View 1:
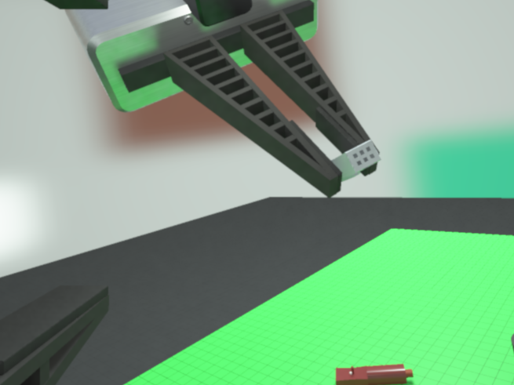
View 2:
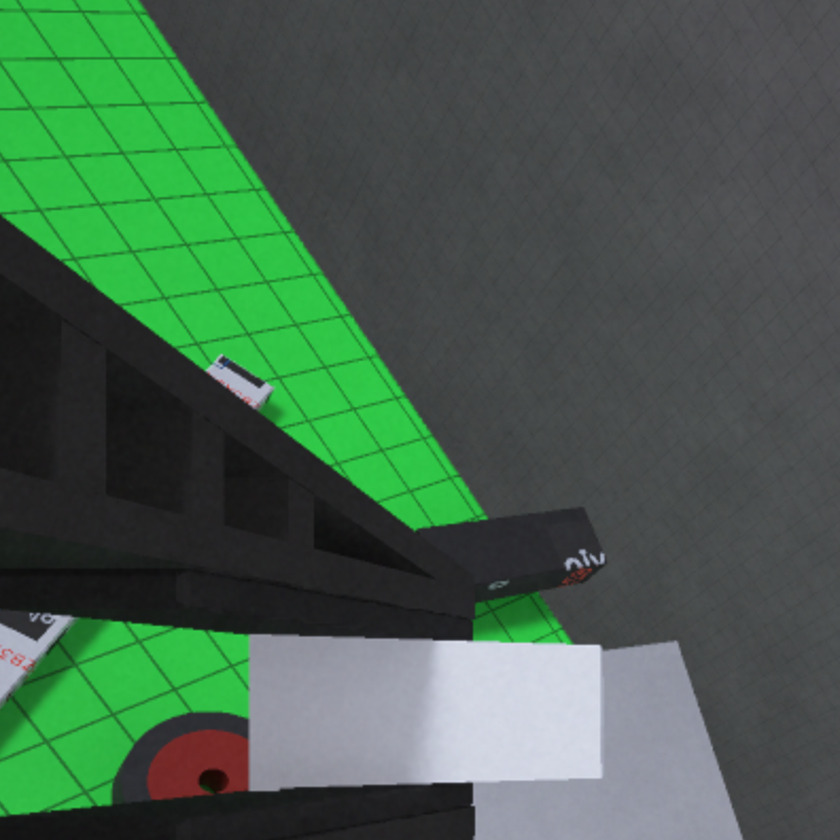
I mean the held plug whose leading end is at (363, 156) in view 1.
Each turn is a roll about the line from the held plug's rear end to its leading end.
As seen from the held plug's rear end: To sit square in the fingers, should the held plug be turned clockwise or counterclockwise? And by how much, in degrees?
Clockwise, 1°
